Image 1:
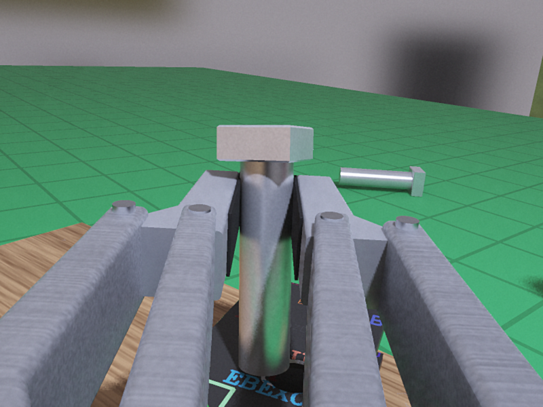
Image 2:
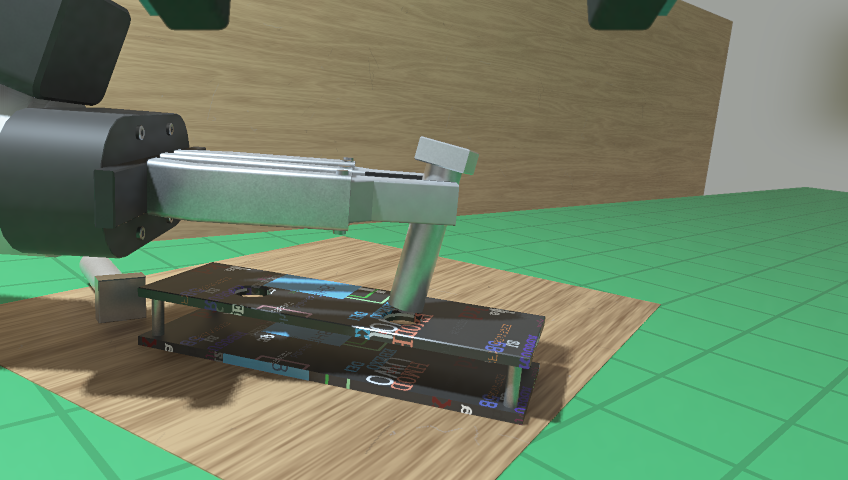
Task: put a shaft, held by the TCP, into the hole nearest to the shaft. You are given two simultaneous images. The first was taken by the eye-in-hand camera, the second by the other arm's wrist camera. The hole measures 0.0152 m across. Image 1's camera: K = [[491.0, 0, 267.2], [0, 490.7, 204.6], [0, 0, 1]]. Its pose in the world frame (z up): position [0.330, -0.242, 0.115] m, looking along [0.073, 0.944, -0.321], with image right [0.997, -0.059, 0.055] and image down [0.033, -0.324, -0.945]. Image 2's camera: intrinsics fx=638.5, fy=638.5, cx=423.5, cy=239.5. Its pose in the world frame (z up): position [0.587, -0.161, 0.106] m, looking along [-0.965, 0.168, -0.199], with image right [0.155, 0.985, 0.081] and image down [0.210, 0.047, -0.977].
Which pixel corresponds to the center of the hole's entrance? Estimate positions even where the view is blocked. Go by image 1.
(294, 372)
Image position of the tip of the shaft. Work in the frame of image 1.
(264, 364)
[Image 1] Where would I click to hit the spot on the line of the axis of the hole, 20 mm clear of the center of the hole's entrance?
(299, 311)
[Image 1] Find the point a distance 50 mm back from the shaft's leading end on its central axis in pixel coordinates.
(266, 190)
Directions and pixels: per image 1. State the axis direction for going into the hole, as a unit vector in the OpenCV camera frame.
[-0.05, 0.95, 0.32]
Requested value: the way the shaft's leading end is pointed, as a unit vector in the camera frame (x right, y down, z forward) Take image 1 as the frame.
[-0.01, 0.99, 0.13]
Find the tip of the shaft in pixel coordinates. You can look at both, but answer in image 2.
(405, 306)
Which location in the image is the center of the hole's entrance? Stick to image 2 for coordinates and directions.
(403, 317)
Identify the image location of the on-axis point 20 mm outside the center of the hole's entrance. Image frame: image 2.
(407, 267)
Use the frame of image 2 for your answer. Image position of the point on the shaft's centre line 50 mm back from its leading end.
(438, 187)
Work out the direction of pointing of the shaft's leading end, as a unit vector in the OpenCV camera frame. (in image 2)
[-0.27, 0.95, 0.14]
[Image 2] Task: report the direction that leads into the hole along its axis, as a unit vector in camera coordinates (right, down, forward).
[-0.08, 0.98, 0.20]
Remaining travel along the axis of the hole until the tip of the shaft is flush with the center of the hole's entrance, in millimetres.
1.6 mm
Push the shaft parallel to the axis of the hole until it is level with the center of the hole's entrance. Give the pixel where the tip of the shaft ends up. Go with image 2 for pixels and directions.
(404, 310)
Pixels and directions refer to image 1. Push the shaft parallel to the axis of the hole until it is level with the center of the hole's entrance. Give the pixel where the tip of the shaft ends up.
(263, 368)
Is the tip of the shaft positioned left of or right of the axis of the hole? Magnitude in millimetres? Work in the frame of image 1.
Left, 8.8 mm
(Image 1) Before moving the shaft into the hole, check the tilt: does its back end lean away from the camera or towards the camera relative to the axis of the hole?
Away
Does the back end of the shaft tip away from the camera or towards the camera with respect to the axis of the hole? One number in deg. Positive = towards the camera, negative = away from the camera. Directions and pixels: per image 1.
-11
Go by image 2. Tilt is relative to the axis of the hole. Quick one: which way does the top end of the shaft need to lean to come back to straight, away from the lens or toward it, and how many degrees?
Toward the lens, 3°
